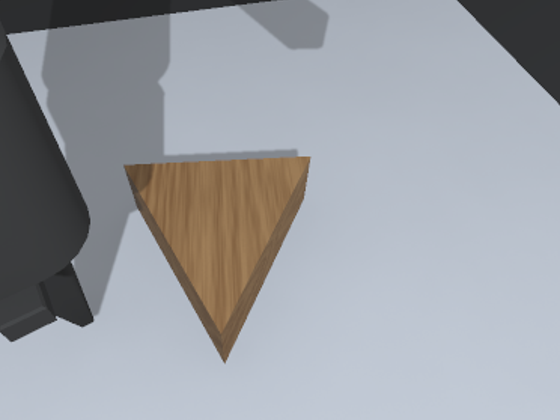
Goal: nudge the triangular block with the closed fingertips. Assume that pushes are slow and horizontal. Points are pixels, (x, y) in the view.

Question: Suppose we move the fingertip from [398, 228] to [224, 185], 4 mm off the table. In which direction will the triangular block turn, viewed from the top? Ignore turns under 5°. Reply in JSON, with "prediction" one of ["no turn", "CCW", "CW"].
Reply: {"prediction": "CCW"}
